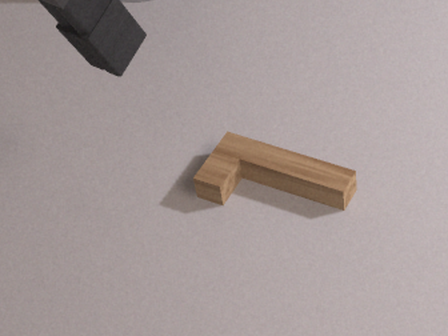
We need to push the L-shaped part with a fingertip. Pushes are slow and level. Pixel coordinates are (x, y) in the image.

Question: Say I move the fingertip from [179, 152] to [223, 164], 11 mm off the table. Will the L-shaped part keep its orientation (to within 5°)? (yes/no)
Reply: yes
